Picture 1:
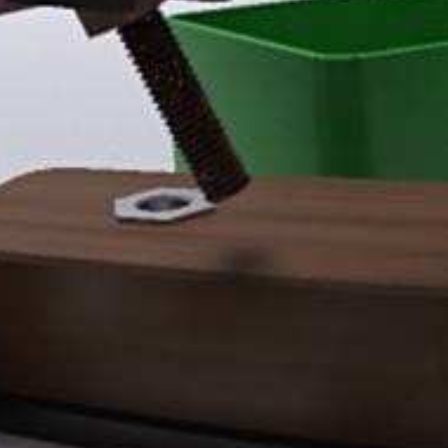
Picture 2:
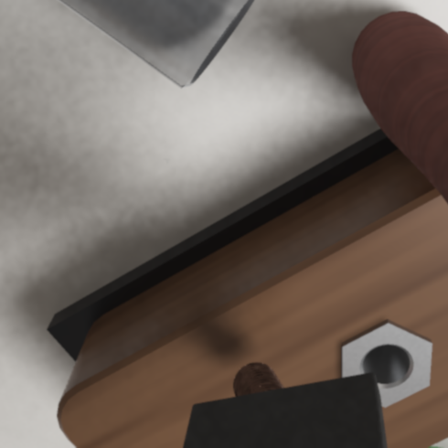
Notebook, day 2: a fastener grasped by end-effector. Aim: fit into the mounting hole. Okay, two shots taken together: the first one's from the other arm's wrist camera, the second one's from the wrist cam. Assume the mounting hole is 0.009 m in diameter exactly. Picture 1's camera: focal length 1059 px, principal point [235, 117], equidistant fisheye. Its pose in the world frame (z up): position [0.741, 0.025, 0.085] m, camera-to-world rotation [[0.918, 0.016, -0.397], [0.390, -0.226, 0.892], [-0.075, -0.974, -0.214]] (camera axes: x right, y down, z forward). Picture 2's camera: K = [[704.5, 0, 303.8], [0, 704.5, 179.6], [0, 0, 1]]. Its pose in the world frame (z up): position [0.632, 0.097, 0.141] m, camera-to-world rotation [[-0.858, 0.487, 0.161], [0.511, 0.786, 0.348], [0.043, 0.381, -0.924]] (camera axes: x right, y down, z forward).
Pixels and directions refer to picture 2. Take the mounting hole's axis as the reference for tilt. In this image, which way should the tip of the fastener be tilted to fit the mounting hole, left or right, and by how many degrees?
Right, 13 degrees
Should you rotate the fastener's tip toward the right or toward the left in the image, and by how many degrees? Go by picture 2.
Toward the right, 13°
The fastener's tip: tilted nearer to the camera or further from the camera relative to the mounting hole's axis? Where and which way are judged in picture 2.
further
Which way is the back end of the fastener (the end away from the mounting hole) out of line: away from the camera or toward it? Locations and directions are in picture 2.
Toward it
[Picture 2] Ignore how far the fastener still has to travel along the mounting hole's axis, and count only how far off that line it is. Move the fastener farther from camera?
Yes
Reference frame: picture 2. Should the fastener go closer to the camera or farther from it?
Farther
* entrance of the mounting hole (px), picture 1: [163, 202]
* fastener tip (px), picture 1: [229, 190]
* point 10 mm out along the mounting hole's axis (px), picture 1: [158, 146]
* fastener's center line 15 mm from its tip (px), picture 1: [183, 104]
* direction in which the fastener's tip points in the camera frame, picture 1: [0.45, 0.86, 0.24]
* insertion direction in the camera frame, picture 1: [0.08, 0.97, 0.21]
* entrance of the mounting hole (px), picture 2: [386, 366]
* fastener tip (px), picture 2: [254, 383]
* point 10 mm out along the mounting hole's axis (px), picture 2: [395, 402]
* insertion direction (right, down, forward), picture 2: [-0.04, -0.38, 0.92]
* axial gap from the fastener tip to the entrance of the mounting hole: 7.6 mm
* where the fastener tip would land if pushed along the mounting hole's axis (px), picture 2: [255, 356]
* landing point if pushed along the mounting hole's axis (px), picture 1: [233, 238]
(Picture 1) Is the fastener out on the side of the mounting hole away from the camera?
No
